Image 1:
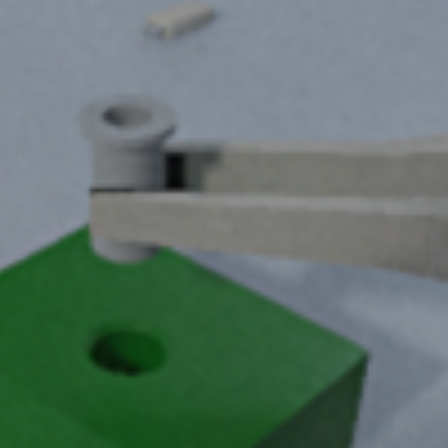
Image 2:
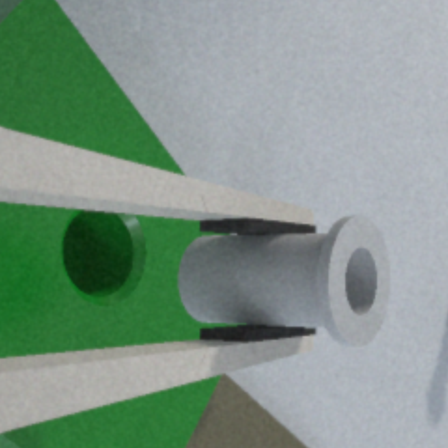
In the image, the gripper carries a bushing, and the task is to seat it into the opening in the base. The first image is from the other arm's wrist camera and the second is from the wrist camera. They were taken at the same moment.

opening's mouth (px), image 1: (128, 346)
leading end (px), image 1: (127, 243)
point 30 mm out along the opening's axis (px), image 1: (133, 233)
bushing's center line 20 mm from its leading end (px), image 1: (127, 162)
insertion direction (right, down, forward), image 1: [0.02, 0.84, 0.55]
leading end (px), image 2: (207, 279)
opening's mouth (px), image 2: (105, 251)
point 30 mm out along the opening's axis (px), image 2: (228, 248)
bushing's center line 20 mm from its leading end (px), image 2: (303, 280)
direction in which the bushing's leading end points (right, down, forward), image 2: [-0.88, -0.01, 0.47]
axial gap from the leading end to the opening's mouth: 24.1 mm
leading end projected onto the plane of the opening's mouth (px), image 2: (111, 279)
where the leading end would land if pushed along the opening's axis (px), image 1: (124, 332)
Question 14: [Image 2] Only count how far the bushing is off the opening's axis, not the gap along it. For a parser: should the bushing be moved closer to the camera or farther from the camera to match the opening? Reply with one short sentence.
It should be moved closer to the camera.
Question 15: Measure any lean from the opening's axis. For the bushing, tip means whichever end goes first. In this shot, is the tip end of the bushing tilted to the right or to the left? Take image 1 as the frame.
It's tilted to the right.
